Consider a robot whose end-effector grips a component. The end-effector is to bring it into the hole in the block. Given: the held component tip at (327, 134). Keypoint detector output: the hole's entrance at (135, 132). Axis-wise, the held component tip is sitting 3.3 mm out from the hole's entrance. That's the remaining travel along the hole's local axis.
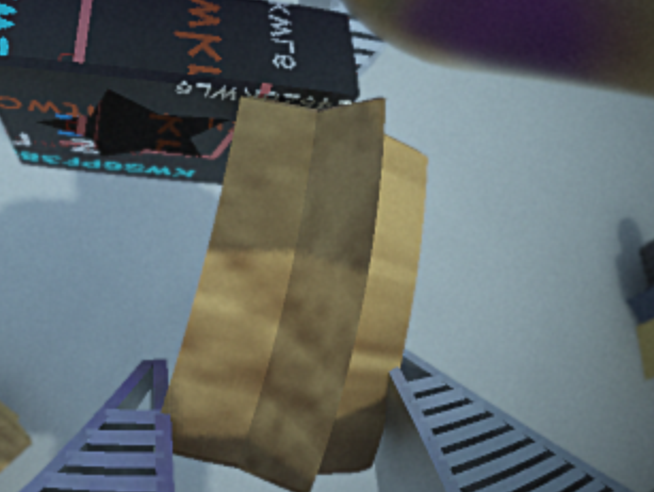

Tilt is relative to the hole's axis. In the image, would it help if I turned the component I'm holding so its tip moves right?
No
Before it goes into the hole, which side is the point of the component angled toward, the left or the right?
It's angled toward the right.
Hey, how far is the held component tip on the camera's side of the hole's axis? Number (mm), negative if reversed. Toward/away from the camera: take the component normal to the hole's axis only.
+8
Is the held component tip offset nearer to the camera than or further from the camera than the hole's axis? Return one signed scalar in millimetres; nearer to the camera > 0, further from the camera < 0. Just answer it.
+8
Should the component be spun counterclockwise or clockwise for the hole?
Counterclockwise
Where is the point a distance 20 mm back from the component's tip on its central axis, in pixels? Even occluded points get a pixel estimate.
(307, 262)
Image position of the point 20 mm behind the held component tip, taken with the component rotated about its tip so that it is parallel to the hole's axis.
(331, 265)
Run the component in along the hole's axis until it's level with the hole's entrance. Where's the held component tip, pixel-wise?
(326, 114)
